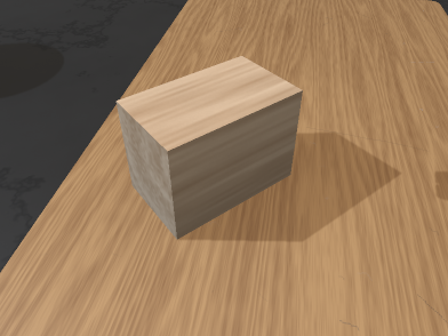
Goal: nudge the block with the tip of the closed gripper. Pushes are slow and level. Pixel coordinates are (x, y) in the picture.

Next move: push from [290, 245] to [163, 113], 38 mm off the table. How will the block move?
It slides, and turns clockwise by about 55° (seen from above).
